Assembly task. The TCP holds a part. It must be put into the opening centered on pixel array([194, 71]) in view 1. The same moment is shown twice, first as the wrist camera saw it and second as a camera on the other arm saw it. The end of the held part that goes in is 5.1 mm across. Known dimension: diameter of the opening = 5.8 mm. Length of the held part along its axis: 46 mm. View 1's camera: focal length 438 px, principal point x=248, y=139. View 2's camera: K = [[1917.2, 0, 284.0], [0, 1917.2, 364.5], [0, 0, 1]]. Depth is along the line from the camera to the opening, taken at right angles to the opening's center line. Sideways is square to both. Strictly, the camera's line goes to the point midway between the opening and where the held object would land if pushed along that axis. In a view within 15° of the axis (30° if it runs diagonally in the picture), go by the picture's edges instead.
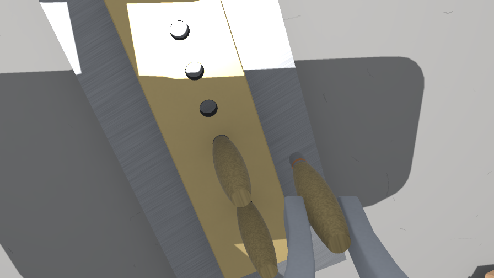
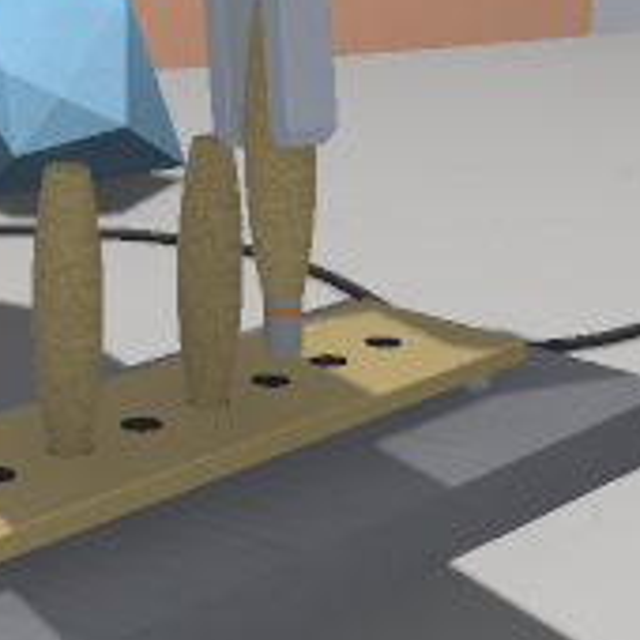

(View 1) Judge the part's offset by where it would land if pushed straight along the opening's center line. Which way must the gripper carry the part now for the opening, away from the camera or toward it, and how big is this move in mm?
Toward the camera, 38 mm.
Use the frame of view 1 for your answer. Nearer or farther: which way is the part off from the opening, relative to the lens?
Farther
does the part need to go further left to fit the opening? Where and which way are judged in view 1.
yes
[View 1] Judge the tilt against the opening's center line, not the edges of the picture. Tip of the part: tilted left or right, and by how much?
Right by 4°
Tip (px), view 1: x=296, y=158
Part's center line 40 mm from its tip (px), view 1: x=331, y=228
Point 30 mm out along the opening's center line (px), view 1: x=204, y=98
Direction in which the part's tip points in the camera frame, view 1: [-0.12, -0.39, 0.92]
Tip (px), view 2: x=284, y=350
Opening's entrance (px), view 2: x=328, y=360
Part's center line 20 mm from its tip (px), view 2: x=281, y=200
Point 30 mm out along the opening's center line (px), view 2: x=335, y=169
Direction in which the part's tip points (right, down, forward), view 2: [0.02, 0.97, 0.25]
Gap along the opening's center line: 14 mm
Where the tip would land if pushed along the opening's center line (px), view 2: x=281, y=453
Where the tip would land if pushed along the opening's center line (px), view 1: x=284, y=141
